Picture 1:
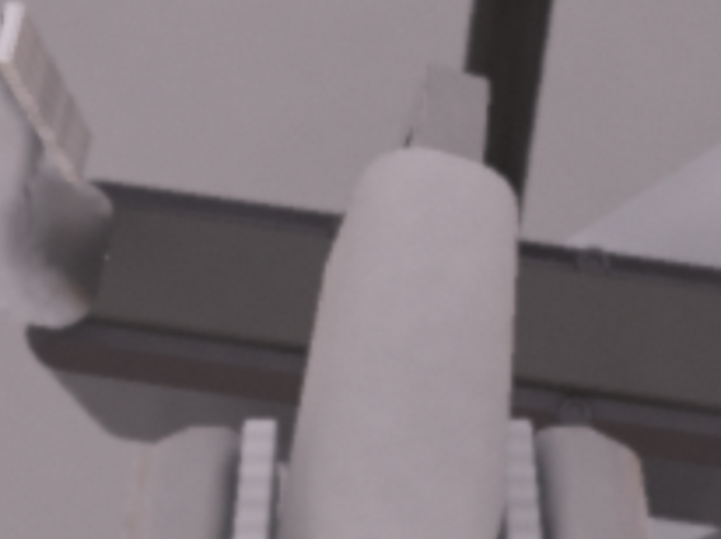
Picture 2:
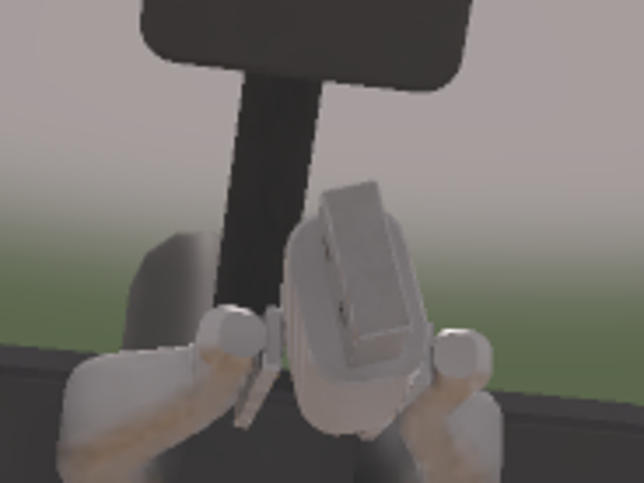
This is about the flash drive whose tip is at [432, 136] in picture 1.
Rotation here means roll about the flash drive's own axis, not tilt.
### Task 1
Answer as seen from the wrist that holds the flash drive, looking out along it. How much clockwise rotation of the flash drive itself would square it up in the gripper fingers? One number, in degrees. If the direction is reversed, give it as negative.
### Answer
-17.3
